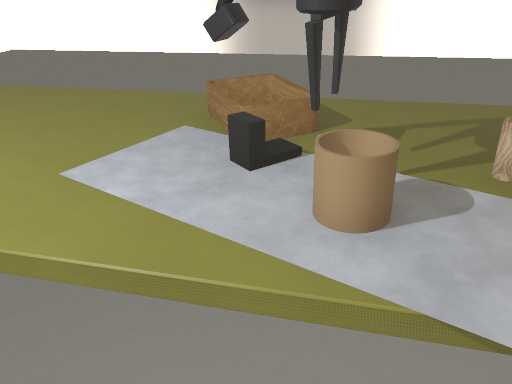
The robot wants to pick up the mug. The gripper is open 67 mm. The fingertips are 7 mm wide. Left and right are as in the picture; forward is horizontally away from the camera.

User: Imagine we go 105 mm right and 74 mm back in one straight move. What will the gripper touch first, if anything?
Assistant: Nothing
